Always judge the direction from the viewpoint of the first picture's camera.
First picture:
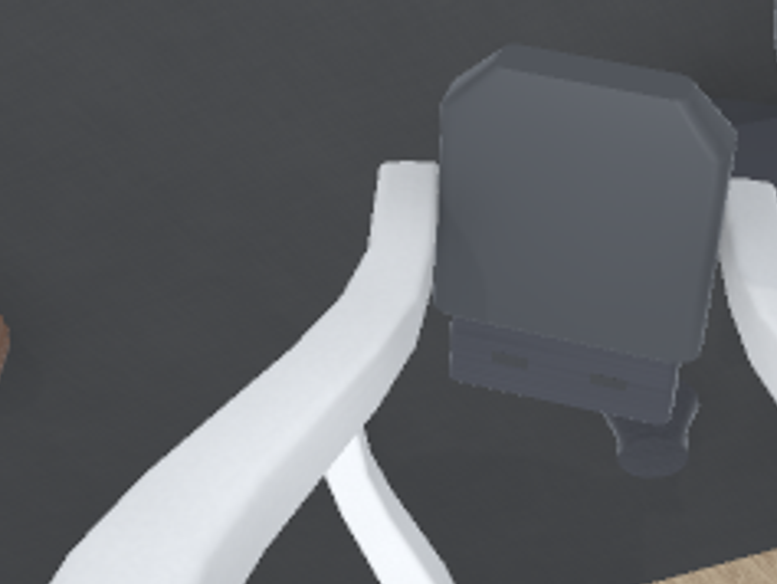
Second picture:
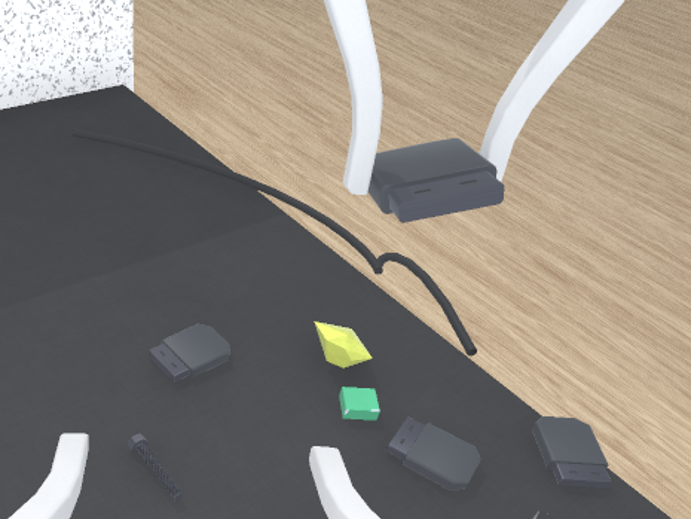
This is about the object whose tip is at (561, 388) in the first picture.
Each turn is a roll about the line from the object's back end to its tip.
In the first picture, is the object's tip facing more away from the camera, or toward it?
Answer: Away
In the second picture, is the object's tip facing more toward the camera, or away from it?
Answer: Toward
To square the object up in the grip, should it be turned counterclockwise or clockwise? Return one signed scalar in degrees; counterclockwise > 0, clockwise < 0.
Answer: 15
